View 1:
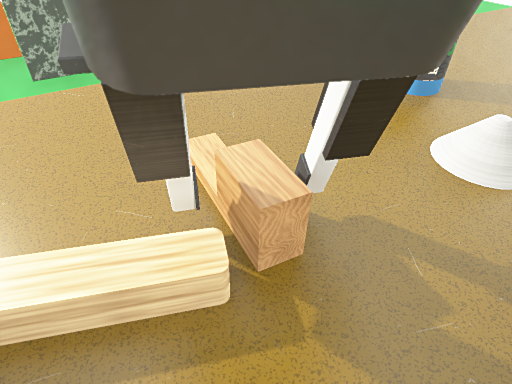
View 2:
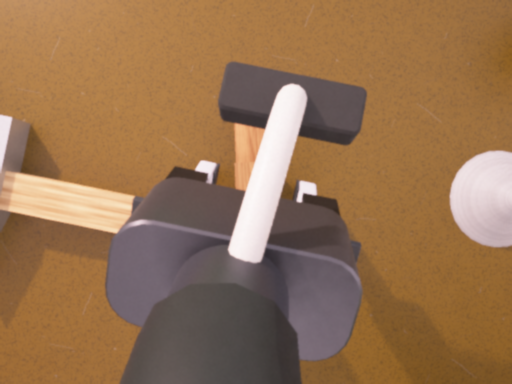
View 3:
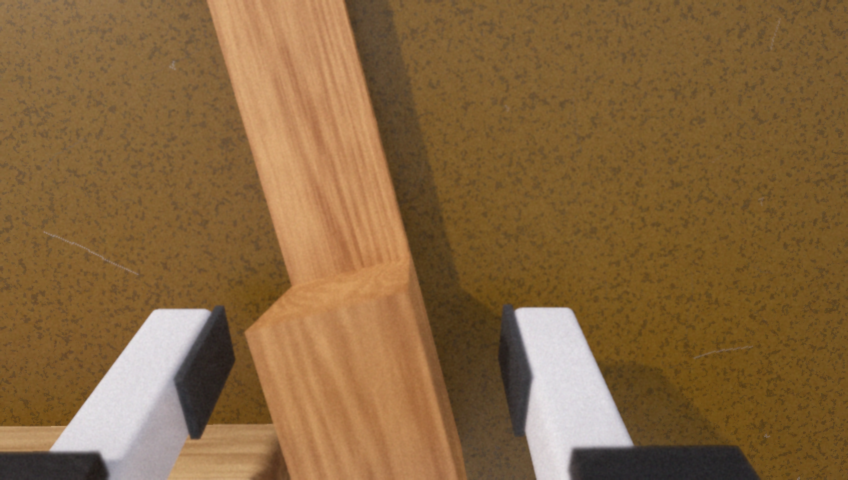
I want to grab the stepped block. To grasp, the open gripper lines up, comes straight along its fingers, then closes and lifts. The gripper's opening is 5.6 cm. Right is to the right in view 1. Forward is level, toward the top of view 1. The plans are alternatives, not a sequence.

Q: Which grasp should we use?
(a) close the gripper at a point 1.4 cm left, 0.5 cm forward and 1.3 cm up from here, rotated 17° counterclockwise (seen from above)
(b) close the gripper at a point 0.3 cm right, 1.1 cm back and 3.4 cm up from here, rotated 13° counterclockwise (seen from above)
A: (a)

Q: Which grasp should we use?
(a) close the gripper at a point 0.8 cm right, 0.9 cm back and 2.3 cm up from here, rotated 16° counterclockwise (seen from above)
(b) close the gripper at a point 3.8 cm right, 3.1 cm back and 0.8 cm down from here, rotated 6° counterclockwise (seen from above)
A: (a)

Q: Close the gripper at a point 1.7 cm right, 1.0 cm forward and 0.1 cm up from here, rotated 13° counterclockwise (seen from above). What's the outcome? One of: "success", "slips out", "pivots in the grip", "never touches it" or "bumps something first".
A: bumps something first

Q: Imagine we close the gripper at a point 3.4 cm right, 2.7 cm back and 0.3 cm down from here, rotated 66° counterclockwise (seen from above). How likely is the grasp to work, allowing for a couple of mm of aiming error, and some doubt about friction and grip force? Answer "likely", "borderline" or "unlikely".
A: unlikely

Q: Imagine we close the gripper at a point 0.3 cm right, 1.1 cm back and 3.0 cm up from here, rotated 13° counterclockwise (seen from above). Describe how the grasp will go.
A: The fingers miss it, and close on air.

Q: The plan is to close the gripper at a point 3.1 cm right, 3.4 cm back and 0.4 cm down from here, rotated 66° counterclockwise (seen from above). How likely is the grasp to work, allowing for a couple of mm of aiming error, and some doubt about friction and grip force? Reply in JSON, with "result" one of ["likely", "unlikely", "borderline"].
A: {"result": "unlikely"}

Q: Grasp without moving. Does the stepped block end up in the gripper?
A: Yes

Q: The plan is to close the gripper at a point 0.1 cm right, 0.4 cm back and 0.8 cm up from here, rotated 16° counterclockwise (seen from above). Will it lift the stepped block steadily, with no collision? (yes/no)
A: yes
